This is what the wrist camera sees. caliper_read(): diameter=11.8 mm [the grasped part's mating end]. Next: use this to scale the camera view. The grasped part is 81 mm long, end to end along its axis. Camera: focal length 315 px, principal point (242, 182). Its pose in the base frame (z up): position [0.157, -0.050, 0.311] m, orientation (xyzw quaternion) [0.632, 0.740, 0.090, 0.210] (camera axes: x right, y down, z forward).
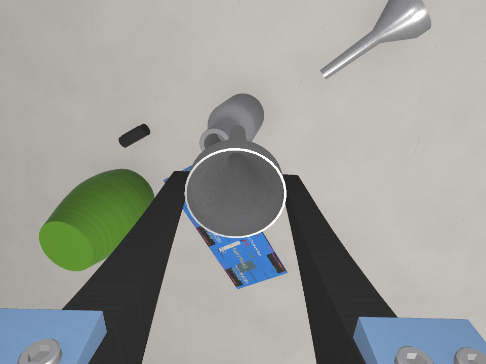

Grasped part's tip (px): (237, 132)
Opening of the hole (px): (215, 144)
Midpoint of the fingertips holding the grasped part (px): (236, 177)
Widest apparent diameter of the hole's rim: 24 px
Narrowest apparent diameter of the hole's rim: 21 px
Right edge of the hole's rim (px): (226, 145)
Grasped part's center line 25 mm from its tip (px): (237, 146)
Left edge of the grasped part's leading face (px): (229, 132)
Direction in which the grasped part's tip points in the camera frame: [-0.01, -0.43, 0.90]
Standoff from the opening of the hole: 27.0 mm
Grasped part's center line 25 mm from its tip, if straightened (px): (227, 144)
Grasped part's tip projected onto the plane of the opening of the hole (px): (246, 122)
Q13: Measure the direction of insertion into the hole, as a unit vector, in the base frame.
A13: [0.00, 0.00, -1.00]
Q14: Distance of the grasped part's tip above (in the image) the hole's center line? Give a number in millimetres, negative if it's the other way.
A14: 17.3
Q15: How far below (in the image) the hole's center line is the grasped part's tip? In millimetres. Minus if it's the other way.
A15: -17.3
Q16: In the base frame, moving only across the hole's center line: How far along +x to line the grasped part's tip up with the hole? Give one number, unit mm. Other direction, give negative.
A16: 19.7
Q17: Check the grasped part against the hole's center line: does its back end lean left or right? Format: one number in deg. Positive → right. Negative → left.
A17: 11.7
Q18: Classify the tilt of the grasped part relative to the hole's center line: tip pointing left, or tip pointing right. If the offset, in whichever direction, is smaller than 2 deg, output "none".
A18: Left
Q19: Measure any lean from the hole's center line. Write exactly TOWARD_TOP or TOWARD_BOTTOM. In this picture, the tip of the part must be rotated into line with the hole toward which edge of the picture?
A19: TOWARD_BOTTOM
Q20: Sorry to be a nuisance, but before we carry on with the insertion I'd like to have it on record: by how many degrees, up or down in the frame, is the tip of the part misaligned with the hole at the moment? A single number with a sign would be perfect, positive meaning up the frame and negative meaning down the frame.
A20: +1.6°
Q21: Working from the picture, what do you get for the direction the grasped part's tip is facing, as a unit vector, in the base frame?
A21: [0.00, -0.21, -0.98]
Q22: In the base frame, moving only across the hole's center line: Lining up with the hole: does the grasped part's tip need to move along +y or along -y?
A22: -y
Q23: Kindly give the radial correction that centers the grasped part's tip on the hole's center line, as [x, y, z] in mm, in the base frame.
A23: [19.7, -20.3, 0.0]
